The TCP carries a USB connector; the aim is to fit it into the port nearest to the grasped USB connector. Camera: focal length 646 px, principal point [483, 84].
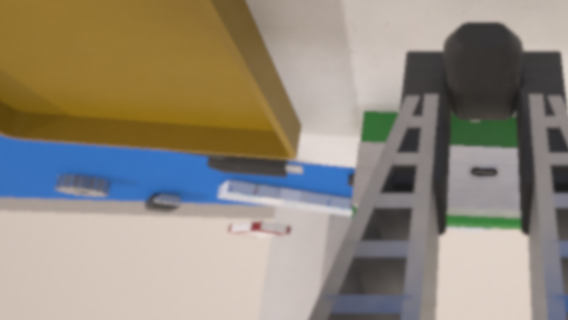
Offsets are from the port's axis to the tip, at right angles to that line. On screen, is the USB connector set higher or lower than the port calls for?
lower
